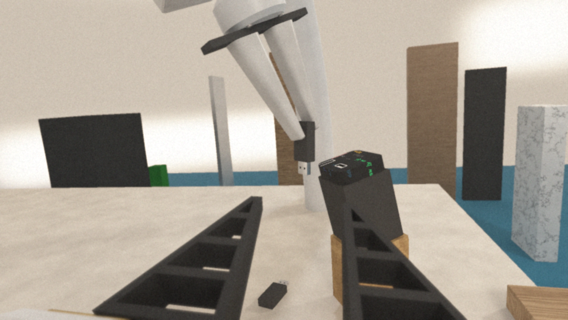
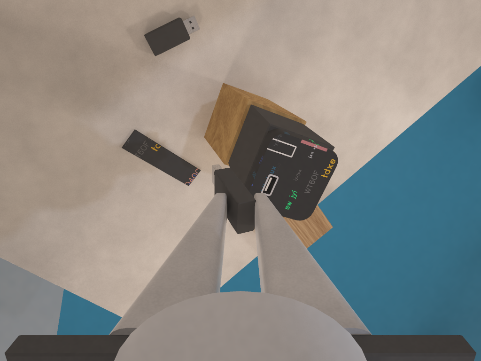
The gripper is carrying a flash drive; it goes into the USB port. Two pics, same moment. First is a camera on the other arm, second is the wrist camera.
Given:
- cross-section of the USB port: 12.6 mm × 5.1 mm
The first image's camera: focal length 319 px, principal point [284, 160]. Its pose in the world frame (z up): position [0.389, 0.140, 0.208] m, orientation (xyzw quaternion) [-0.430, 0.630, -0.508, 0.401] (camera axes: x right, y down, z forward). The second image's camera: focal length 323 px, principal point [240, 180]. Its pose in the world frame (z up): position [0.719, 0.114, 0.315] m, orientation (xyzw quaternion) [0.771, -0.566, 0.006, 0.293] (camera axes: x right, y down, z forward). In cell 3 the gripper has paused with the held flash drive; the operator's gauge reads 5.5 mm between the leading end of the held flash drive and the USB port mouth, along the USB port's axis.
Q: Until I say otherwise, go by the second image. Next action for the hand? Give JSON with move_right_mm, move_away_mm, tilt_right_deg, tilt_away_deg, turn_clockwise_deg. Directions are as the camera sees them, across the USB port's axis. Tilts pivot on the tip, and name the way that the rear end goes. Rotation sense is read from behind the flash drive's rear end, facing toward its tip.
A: {"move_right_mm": 28.8, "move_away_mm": 23.9, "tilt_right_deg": -11, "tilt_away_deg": -11, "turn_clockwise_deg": 21}
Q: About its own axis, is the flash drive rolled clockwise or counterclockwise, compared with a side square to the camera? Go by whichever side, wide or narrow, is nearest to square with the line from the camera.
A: clockwise
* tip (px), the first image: [304, 173]
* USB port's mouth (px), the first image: [340, 165]
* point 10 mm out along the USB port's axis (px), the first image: [338, 155]
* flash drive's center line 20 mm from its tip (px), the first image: [304, 152]
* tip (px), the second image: [215, 173]
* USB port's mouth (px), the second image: [269, 185]
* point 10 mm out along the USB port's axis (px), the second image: [273, 191]
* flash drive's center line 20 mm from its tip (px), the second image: [227, 189]
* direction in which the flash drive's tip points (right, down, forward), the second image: [-0.38, -0.47, 0.80]
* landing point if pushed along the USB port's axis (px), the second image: [214, 170]
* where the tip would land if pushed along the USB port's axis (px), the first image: [305, 179]
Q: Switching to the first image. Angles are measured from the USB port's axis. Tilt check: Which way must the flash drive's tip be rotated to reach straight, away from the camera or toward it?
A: The tip must be rotated 5° away from the camera.
